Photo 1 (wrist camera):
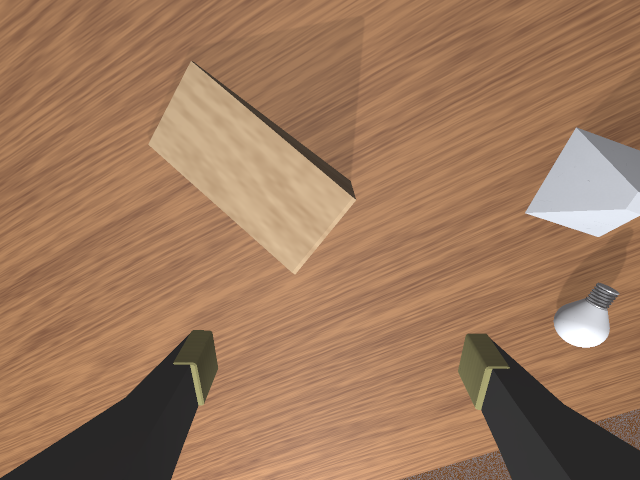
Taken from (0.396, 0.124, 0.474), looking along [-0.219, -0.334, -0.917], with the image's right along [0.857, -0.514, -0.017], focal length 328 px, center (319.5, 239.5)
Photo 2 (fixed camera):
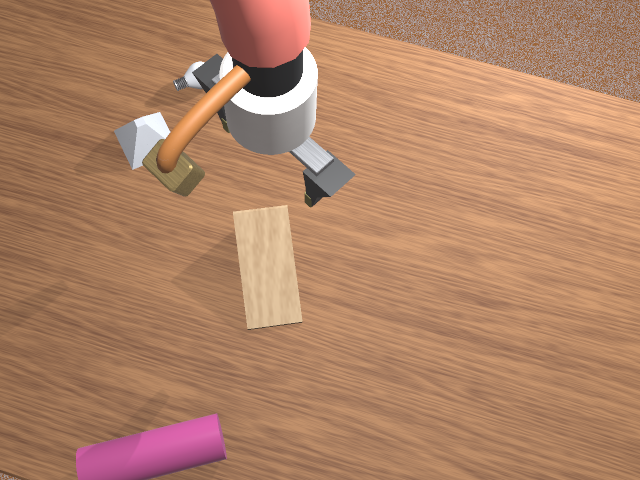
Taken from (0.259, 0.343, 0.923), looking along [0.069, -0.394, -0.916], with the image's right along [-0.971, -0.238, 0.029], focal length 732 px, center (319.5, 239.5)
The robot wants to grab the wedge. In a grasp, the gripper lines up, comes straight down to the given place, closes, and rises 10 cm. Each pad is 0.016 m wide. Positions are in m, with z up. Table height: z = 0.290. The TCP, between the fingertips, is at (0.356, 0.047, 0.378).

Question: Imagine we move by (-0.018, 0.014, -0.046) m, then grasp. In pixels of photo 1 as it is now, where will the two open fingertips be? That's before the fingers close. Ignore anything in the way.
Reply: (198, 280) and (381, 282)

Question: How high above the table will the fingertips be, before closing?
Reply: 0.041 m

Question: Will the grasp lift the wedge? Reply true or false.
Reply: false
